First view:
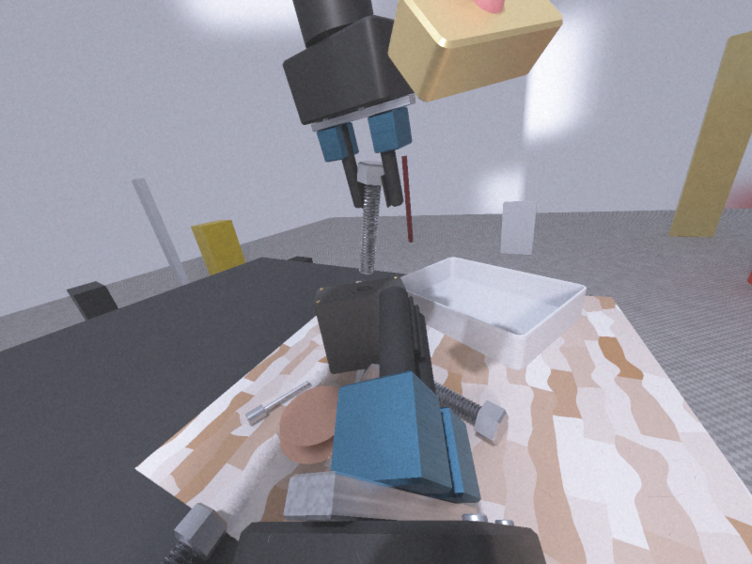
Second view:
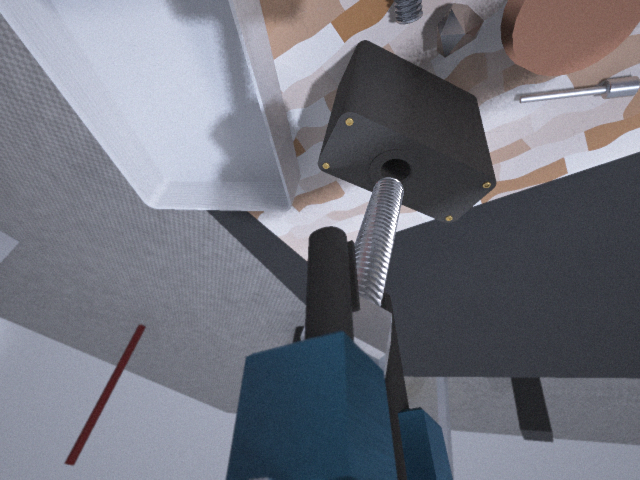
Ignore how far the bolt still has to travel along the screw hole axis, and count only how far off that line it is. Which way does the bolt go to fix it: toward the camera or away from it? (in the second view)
Away from the camera, 4 mm.

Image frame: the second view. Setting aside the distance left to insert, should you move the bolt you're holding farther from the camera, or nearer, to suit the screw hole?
Farther

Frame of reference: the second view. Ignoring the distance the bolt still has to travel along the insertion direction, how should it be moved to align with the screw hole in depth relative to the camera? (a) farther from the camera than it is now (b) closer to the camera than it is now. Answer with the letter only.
a

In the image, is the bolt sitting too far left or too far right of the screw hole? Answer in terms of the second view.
Left

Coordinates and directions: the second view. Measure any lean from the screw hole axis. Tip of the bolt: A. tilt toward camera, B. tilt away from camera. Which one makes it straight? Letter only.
A

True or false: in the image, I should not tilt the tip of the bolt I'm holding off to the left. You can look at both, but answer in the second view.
False
